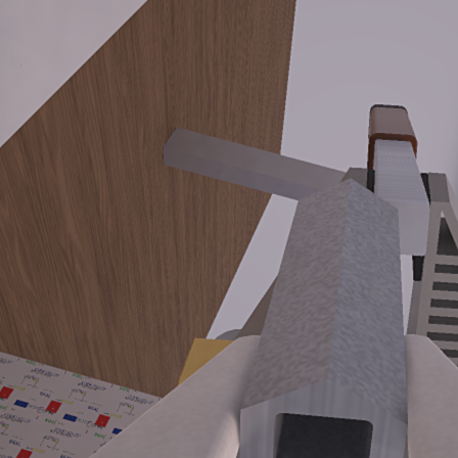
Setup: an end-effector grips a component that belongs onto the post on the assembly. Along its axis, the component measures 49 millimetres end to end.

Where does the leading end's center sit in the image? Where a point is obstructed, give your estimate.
(346, 229)

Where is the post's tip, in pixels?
(400, 228)

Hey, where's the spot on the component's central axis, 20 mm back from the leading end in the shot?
(338, 295)

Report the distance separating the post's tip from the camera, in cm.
11.4 cm

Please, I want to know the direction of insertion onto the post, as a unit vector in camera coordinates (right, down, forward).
[0.02, -0.23, 0.97]

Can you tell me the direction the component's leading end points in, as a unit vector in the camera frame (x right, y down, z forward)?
[0.03, -0.40, 0.92]

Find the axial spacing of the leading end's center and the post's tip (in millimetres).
1.8

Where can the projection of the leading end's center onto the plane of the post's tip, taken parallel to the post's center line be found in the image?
(346, 225)

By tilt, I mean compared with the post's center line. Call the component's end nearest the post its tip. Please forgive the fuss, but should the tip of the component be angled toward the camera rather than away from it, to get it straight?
No

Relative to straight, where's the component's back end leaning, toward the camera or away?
It's leaning away from the camera.

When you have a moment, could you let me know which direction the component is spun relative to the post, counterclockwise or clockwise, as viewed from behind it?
Clockwise

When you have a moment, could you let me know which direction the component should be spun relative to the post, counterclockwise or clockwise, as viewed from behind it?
Counterclockwise

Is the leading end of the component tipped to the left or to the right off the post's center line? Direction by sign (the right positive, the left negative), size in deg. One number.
1
